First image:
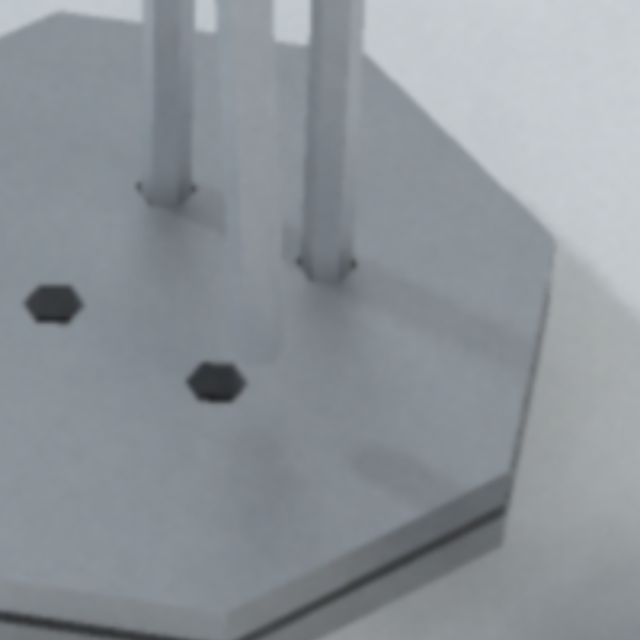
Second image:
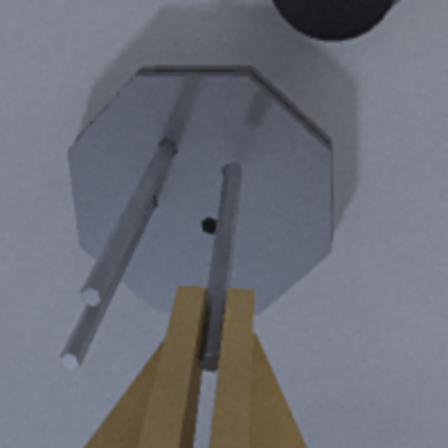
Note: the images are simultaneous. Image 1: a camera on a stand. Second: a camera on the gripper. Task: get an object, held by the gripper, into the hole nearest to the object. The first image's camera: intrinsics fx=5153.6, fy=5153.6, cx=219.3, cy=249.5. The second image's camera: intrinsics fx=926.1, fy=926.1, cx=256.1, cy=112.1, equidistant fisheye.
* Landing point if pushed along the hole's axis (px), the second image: (236, 158)
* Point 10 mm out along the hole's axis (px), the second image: (224, 194)
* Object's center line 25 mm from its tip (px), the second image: (225, 234)
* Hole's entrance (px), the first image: (216, 382)
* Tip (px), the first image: (258, 350)
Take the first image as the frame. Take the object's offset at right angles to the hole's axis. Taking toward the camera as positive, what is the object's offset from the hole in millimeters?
1.7 mm
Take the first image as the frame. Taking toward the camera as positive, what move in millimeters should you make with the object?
-1.7 mm
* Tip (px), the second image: (233, 168)
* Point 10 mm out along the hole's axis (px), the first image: (219, 272)
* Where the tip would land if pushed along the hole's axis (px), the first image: (257, 402)
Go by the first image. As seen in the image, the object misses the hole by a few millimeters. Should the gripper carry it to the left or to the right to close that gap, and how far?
To the left, 2.6 mm
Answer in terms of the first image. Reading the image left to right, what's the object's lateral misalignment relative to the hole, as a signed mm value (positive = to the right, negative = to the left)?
+2.6 mm
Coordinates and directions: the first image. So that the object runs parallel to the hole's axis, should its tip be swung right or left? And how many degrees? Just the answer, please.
3 degrees left
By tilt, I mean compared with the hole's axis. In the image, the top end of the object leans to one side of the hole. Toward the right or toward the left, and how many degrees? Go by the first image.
Toward the left, 3°
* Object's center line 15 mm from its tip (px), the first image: (252, 192)
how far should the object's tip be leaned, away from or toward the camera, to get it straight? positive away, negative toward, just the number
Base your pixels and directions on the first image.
-4°
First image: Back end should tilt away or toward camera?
away
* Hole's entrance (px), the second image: (231, 172)
